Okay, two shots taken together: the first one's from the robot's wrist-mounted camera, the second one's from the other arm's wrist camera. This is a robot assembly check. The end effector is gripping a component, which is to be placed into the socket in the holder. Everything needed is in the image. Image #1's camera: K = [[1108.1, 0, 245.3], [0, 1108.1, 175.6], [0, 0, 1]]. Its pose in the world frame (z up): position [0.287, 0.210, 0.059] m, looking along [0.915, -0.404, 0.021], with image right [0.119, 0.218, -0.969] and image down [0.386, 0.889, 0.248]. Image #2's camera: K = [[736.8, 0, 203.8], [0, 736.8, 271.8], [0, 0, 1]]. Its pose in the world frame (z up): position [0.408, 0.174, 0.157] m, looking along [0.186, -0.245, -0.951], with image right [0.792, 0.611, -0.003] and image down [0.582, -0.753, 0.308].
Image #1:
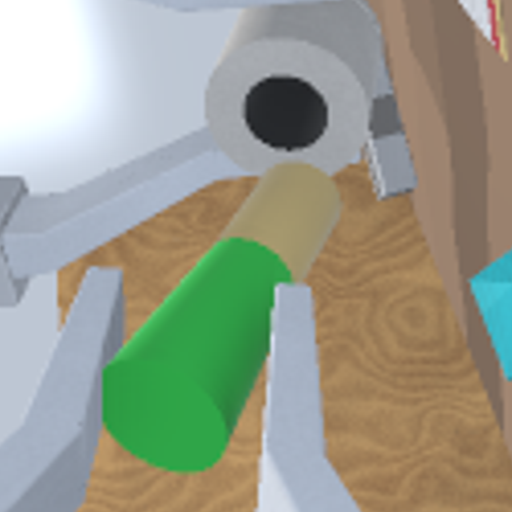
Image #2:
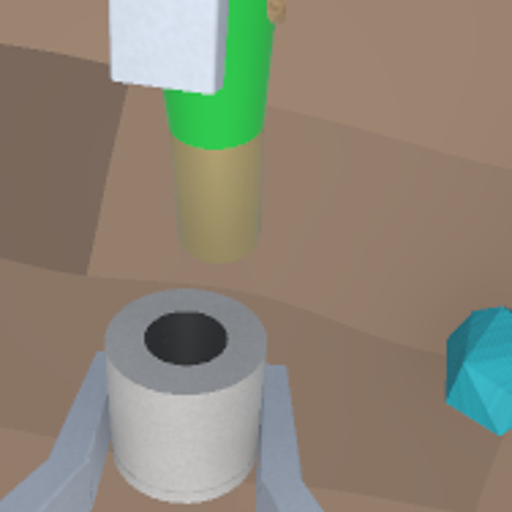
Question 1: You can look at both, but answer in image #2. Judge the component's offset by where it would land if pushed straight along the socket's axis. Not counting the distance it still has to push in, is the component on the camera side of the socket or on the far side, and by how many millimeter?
On the far side, 4 mm.

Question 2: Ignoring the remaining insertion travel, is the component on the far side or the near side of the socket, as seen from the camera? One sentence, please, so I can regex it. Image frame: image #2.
It is on the far side.

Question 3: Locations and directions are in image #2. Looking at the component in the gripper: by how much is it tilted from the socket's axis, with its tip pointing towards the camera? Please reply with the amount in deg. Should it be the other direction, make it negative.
-11

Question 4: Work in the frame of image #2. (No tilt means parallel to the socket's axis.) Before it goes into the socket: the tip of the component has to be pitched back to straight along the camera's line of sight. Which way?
Toward the lens

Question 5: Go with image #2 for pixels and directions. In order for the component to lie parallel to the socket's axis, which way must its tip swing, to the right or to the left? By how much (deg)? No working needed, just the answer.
left, 3 degrees

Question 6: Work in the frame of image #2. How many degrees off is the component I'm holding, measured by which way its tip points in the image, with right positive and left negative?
3°
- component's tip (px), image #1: (301, 196)
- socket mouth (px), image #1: (285, 113)
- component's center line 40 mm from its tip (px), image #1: (177, 388)
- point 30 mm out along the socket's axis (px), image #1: (247, 233)
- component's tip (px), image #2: (219, 235)
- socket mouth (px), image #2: (186, 337)
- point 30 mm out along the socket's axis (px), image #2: (188, 156)
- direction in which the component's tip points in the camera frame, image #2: [0.03, 0.70, 0.72]
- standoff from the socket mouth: 16 mm
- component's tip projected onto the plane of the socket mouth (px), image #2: (215, 321)
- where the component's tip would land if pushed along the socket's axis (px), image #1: (317, 137)

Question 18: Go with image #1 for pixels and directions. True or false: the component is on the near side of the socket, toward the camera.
False

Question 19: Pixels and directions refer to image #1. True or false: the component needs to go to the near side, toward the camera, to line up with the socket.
True
